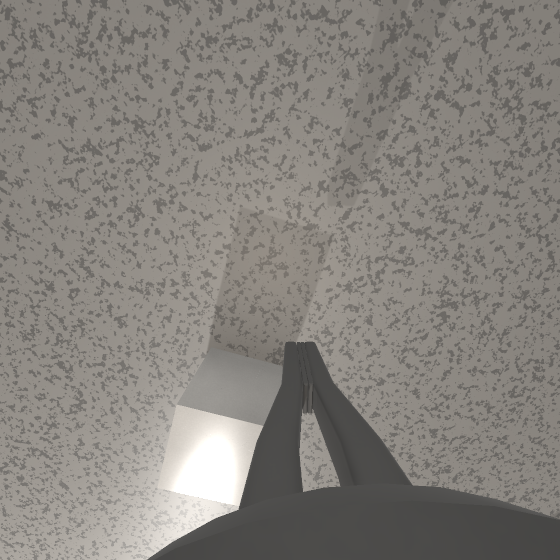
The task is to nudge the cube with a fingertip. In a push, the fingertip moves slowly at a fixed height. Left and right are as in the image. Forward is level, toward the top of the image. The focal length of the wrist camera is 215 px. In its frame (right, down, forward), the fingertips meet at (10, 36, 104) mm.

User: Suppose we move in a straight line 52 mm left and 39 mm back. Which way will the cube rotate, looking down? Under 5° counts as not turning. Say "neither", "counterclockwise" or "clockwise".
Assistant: counterclockwise

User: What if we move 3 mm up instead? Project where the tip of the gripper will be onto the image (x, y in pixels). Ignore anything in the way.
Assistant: (300, 356)

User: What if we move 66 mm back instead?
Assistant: (297, 462)
